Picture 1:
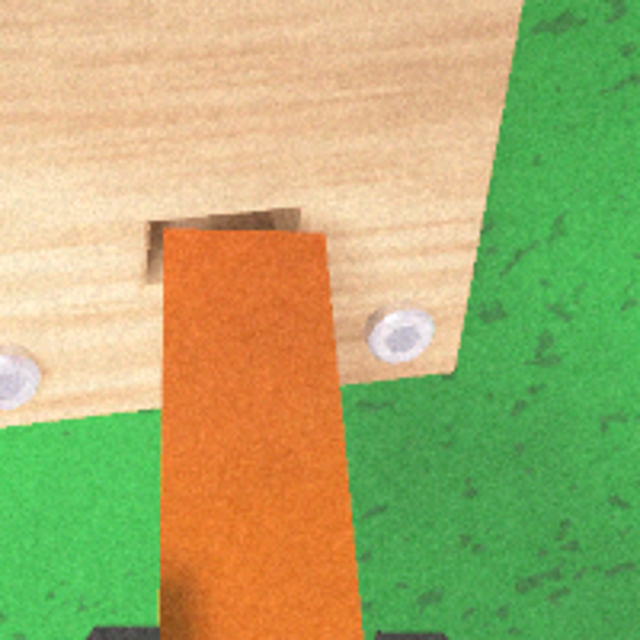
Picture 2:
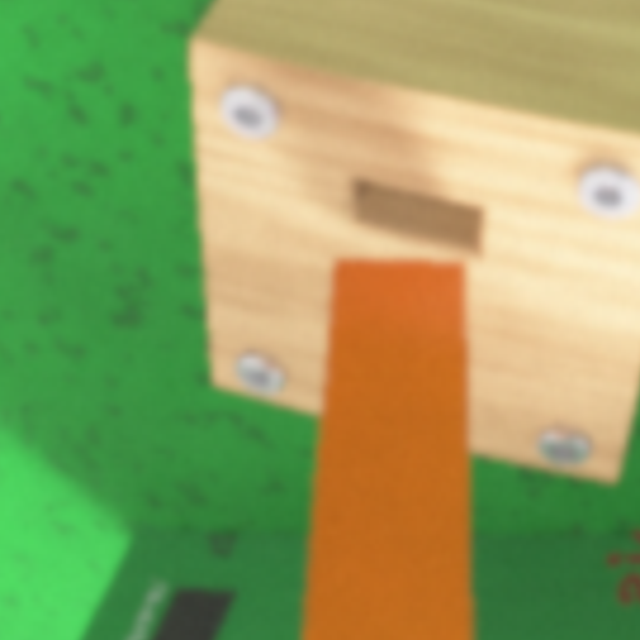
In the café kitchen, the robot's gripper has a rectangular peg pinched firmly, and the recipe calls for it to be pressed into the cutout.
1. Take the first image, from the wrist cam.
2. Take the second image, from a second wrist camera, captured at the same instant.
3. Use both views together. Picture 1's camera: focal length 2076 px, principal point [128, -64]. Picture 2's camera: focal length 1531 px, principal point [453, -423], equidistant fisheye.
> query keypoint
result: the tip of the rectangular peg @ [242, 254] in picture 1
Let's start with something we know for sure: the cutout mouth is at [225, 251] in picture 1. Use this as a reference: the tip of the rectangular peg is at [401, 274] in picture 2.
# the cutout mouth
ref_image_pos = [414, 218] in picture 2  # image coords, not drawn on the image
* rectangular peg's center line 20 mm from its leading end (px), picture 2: [394, 464]
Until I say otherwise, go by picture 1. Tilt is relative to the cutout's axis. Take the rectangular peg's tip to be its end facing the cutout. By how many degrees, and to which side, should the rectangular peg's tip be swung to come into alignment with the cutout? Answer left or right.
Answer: 14 degrees, left
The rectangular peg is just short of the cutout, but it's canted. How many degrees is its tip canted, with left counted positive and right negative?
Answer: -14°
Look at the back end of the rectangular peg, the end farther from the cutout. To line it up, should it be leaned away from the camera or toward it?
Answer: Away
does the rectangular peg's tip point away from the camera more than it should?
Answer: yes
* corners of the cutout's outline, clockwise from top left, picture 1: [152, 227], [304, 211], [296, 274], [146, 290]
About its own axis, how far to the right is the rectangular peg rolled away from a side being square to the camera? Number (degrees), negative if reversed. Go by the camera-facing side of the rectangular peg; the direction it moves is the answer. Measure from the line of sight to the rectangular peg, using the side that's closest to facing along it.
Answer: 4
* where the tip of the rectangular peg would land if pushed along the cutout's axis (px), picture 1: [227, 219]
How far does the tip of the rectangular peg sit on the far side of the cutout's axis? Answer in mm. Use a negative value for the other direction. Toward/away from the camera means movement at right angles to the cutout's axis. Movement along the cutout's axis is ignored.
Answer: -2.8
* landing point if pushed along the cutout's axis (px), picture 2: [414, 242]
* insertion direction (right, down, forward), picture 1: [-0.23, -0.51, 0.83]
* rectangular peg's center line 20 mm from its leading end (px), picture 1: [251, 464]
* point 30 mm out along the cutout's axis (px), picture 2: [300, 494]
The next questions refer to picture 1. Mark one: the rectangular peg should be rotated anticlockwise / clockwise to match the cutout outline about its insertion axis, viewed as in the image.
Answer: clockwise
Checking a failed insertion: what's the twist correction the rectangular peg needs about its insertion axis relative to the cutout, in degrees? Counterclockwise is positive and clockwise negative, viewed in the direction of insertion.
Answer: -3°
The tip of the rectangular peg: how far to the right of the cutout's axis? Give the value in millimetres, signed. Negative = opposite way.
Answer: 1.0
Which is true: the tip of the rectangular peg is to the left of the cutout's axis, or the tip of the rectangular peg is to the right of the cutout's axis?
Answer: right
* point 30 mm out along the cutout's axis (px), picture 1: [359, 567]
